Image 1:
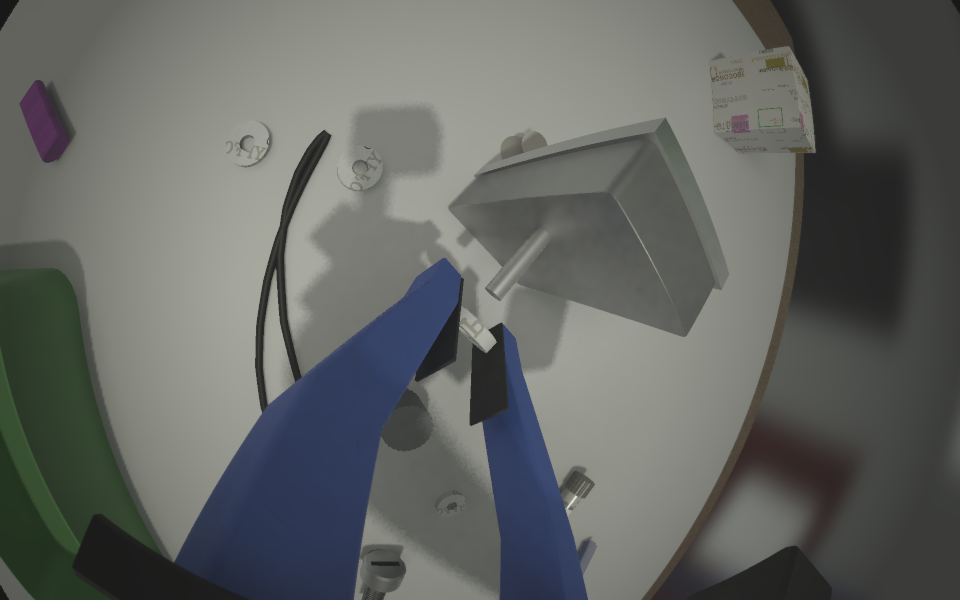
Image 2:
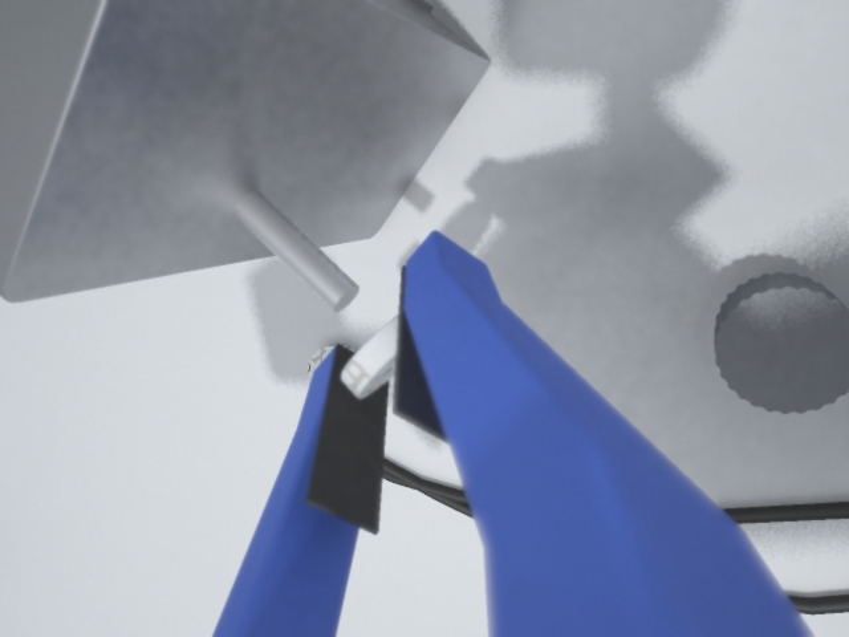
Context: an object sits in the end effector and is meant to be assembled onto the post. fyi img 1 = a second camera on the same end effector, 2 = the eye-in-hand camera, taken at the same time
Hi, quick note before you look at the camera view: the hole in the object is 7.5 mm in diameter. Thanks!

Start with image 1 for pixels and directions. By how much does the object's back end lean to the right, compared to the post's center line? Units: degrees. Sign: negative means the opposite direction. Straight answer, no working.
-4
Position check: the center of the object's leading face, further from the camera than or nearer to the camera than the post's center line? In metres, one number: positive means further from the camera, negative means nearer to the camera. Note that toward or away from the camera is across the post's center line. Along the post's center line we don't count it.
-0.0008
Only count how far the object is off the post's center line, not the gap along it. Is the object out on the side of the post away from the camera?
No
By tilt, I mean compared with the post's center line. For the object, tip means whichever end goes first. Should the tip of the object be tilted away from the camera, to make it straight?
No
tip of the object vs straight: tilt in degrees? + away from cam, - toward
+2°
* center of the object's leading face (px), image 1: [472, 319]
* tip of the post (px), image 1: [492, 294]
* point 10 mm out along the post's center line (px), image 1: [473, 317]
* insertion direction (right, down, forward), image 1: [0.64, -0.76, 0.13]
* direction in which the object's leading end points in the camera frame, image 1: [0.68, -0.71, 0.16]
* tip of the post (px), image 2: [346, 299]
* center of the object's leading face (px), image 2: [384, 339]
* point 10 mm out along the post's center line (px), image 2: [384, 335]
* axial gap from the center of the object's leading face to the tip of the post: 0.0108 m
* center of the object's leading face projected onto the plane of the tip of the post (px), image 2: [344, 300]
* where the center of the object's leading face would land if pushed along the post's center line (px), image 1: [493, 294]
